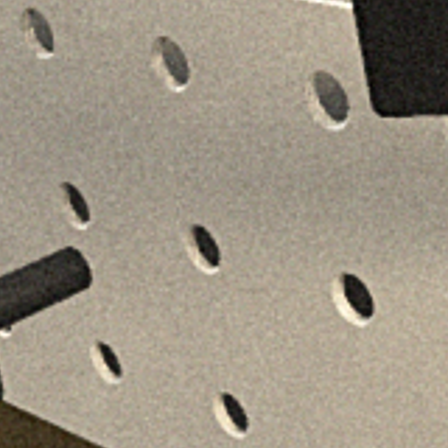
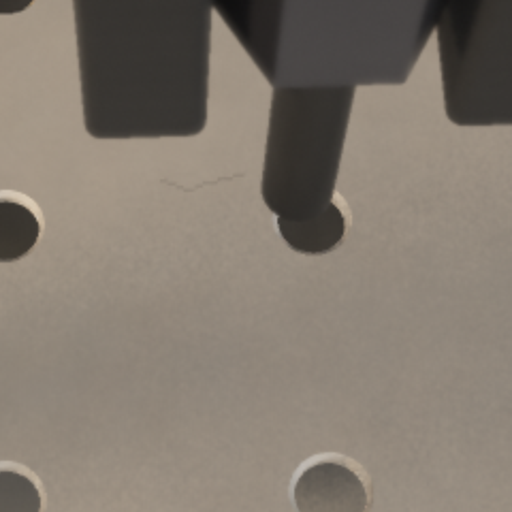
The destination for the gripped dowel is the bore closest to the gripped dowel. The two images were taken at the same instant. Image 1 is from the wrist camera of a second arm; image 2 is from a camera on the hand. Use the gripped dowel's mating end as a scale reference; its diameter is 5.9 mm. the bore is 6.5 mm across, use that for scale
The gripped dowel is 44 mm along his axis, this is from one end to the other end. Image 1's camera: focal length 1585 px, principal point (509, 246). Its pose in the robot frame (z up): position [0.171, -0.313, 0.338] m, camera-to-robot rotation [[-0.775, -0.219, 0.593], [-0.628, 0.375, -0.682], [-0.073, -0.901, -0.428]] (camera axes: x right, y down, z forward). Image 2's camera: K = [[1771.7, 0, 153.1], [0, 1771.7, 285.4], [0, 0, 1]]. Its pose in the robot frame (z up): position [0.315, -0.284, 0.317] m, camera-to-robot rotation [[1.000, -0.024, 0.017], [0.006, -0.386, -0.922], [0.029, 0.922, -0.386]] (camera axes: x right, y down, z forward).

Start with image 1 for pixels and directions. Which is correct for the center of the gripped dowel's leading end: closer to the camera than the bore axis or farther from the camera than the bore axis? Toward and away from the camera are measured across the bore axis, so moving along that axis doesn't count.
closer
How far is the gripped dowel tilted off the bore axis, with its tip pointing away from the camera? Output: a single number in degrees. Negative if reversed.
1
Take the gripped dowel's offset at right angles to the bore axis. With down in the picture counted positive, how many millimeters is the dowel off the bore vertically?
-4.8 mm
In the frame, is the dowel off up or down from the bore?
up
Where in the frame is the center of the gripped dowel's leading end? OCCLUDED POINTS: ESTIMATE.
(76, 268)
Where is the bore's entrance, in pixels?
(201, 248)
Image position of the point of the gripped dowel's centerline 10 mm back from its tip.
(9, 299)
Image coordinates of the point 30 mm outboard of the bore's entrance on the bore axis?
(18, 339)
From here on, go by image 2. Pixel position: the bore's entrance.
(312, 218)
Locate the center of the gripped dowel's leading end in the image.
(297, 188)
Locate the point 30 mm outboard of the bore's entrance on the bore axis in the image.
(346, 57)
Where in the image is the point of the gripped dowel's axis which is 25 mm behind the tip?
(323, 33)
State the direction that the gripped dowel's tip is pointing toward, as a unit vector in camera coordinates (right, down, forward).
[0.01, 0.37, 0.93]
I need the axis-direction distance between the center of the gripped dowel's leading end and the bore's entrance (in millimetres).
22.2 mm
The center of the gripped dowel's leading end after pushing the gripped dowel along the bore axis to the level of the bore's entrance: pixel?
(277, 293)
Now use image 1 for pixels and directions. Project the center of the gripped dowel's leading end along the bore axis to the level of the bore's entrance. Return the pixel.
(211, 204)
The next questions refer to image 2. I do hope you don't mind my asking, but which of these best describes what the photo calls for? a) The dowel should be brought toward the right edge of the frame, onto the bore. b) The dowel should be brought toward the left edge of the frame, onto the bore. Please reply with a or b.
a
